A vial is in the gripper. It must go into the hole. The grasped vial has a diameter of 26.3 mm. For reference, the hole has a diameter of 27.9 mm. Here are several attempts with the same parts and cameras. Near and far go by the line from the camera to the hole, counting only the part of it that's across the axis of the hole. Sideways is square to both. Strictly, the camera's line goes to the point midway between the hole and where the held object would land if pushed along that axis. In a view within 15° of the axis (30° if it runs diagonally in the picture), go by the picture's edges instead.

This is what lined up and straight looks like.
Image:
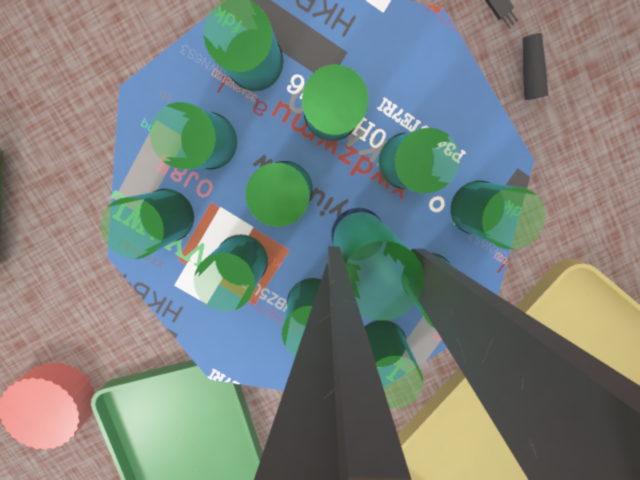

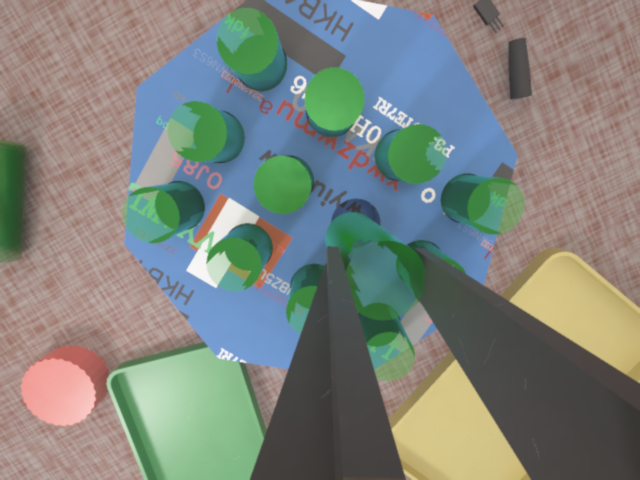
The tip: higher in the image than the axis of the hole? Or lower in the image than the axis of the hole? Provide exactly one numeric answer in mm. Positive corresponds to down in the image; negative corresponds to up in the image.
+3

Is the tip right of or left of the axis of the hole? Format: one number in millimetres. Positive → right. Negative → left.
-5

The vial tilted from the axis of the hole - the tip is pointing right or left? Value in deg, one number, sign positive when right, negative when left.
-4

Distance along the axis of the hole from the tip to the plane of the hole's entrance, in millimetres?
Unclear when looking along the axis: about 10 to 34 mm. A look from the side would help.

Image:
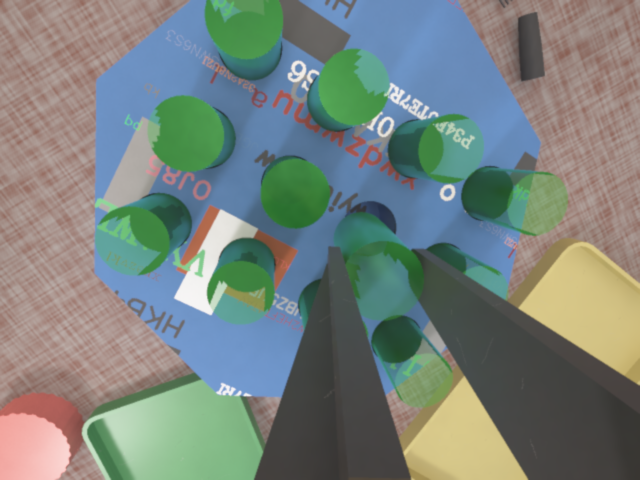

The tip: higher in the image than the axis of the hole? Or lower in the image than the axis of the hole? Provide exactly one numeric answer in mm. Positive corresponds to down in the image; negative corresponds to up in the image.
+4

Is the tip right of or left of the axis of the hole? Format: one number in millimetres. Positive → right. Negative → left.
-5

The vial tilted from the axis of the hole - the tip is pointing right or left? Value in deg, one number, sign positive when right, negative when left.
+7

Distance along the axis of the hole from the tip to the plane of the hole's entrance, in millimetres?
2 mm

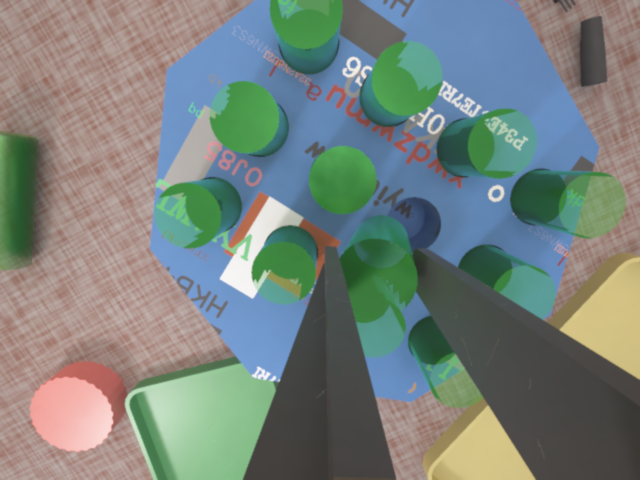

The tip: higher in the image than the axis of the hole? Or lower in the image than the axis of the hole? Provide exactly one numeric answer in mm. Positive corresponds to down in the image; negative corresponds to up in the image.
+8

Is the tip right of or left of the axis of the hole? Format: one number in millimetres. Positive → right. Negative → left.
-16

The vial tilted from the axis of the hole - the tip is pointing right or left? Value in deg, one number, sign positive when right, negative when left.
+10

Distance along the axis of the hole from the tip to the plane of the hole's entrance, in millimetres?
4 mm

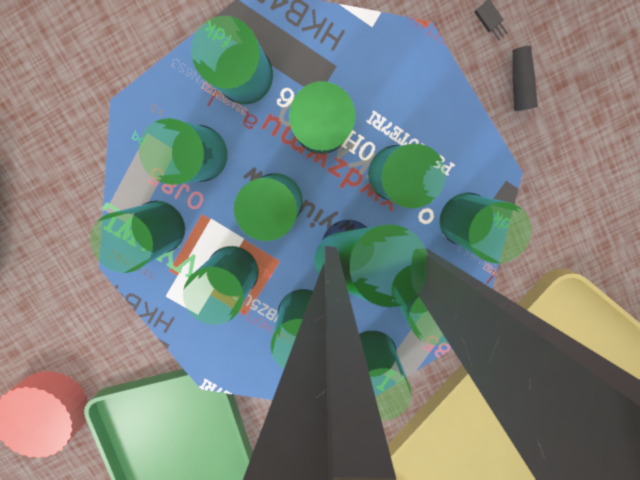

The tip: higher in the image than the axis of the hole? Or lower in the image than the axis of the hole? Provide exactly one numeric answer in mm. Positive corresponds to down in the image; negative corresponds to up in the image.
+4

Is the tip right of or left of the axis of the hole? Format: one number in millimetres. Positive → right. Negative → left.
-5

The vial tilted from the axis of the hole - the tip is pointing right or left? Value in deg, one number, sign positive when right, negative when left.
-10

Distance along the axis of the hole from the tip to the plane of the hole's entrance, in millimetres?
Unclear when looking along the axis: about 0 to 17 mm. A look from the side would help.

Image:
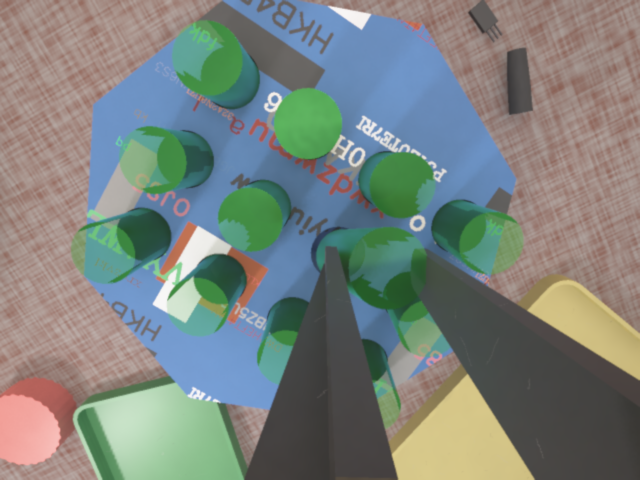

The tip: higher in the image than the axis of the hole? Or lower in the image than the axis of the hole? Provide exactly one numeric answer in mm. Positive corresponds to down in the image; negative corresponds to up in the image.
-1

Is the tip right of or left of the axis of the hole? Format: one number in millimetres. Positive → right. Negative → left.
+2

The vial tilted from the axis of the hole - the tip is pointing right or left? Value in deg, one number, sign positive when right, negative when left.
-9

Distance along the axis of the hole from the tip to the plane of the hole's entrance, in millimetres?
Unclear when looking along the axis: about 0 to 11 mm. A look from the side would help.

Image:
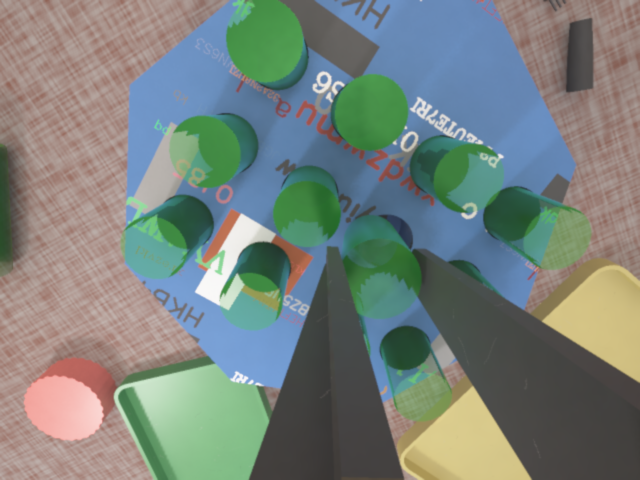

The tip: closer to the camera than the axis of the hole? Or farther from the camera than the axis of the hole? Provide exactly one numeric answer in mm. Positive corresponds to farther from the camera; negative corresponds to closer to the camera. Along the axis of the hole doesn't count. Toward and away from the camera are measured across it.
-4

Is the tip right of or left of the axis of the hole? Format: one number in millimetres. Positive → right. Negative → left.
-7

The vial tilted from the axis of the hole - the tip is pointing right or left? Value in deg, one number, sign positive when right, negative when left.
+1

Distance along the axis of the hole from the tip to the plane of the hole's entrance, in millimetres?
2 mm

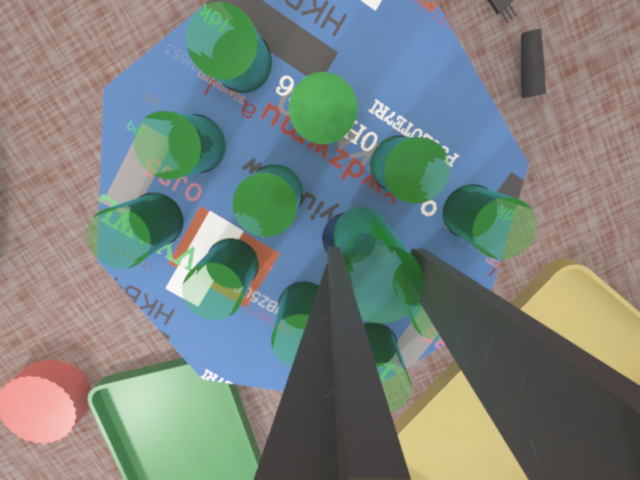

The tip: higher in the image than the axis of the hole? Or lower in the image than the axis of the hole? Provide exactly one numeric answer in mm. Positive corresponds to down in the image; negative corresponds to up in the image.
-5

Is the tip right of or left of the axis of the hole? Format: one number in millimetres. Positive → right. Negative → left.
+5

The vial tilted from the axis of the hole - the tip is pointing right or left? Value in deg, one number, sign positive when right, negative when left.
0

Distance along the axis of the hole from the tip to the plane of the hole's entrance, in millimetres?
Unclear when looking along the axis: about 0 to 12 mm. A look from the side would help.
